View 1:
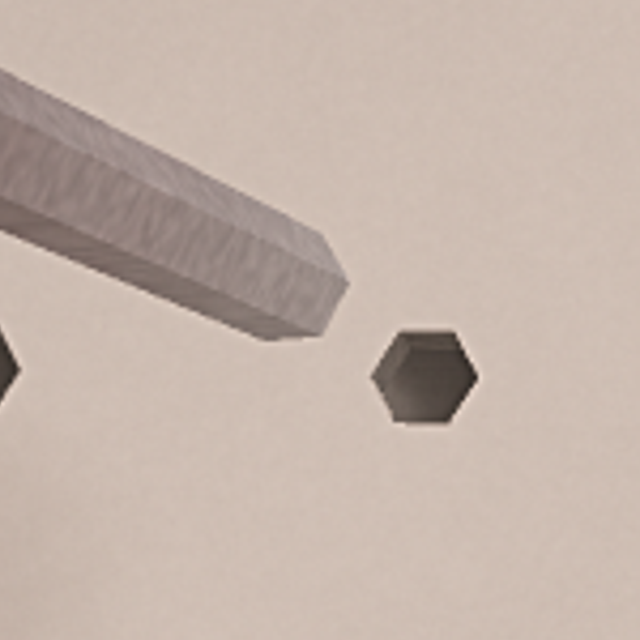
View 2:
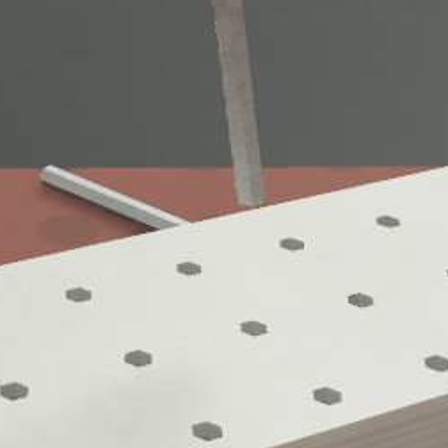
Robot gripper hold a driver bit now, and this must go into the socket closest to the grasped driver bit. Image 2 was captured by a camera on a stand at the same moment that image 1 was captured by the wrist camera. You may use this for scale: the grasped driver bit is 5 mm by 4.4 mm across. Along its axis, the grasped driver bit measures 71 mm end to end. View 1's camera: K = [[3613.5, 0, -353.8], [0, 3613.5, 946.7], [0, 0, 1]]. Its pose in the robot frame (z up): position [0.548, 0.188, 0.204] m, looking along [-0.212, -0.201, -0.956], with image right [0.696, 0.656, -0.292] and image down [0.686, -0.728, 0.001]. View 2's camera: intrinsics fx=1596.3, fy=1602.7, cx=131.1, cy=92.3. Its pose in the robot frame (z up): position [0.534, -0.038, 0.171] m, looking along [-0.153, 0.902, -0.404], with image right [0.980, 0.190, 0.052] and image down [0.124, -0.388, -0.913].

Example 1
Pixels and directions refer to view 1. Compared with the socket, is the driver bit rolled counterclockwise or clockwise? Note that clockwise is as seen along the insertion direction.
counterclockwise

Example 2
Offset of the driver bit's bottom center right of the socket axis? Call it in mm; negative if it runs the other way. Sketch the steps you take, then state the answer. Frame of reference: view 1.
Bottom at [295, 288], socket at [424, 377]
Gap along the axis ≈ 25.7 mm
Pushed straight in, it lands at [358, 379]
Its miss has a component of 65.6 px left
Scale that way ≈ 20.7 px/mm
Offset = 65.6 / 20.7 = 3.2 mm
So: -3.2

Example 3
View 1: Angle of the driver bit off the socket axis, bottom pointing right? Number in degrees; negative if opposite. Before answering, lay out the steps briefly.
Bottom at [295, 288]
20 mm back along its center line: [114, 204]
If it were straight, that would be at [231, 195]
The difference has a component of 118.8 px left
At about 26.74 px/mm, that's 118.8 / 26.74 = 4.4 mm
Its back end leans asin(4.4 / 20) = 13° that way, so its bottom points right
So: 13
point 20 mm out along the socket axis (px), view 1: [384, 308]
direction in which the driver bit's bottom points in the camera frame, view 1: [0.50, 0.00, 0.87]
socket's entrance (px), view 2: [253, 328]
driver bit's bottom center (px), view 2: [251, 199]
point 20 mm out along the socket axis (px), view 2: [263, 225]
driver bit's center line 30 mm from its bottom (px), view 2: [231, 40]
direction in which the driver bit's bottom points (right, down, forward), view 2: [0.14, 0.85, 0.51]
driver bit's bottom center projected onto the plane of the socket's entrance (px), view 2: [238, 332]
